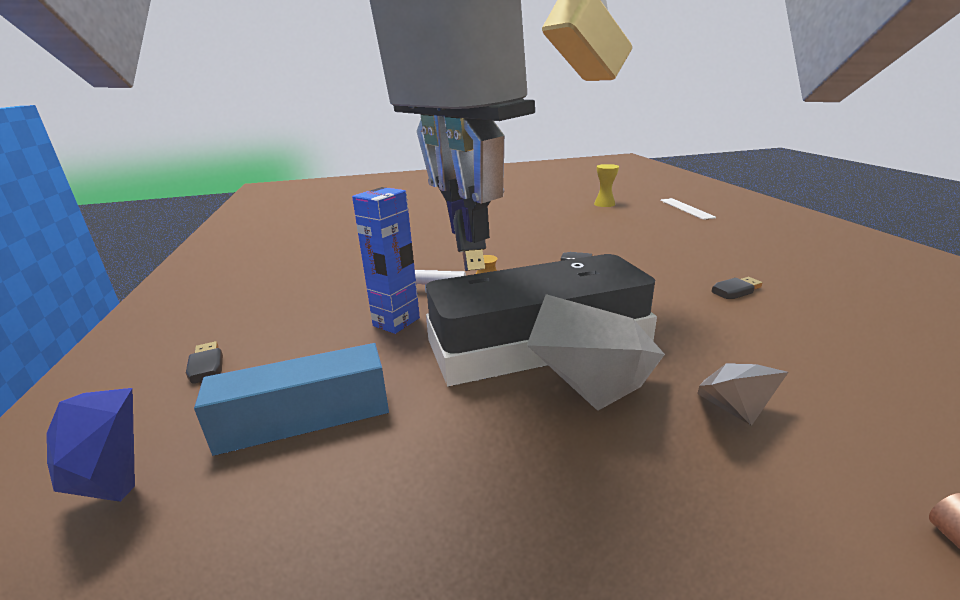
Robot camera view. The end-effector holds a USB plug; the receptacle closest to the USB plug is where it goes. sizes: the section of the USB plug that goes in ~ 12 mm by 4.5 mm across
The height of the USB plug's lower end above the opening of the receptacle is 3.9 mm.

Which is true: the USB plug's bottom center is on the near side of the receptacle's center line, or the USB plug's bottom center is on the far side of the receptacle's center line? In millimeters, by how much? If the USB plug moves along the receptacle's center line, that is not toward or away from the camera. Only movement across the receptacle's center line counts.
far side, 8 mm
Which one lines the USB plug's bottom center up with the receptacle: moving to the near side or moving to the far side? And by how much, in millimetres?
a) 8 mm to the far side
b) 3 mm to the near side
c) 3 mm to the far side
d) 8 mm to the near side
d
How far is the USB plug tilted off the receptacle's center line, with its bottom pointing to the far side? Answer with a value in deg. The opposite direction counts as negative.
-28
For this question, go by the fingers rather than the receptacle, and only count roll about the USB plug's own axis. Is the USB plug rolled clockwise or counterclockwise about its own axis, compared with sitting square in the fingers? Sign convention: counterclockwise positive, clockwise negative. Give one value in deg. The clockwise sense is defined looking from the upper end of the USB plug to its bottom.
-2
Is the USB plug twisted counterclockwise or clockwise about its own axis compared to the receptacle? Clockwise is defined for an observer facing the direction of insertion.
counterclockwise
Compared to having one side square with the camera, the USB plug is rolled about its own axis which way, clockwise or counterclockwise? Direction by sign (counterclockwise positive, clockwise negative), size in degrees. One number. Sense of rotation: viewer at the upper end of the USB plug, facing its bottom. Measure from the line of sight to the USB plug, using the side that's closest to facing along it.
+29
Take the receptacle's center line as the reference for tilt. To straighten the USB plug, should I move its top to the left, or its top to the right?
Top to the right
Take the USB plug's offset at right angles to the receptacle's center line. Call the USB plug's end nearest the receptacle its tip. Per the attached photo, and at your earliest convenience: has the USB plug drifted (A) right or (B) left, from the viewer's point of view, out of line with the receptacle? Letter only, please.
B
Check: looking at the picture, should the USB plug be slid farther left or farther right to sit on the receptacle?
Farther right
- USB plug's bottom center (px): (475, 270)
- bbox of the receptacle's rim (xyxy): [467, 277, 490, 284]
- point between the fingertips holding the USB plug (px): (470, 234)
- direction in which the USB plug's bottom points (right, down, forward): [0.15, 0.99, -0.02]
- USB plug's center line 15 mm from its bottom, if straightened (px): (474, 246)
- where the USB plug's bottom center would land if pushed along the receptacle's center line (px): (475, 275)
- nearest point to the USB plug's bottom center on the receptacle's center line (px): (478, 274)
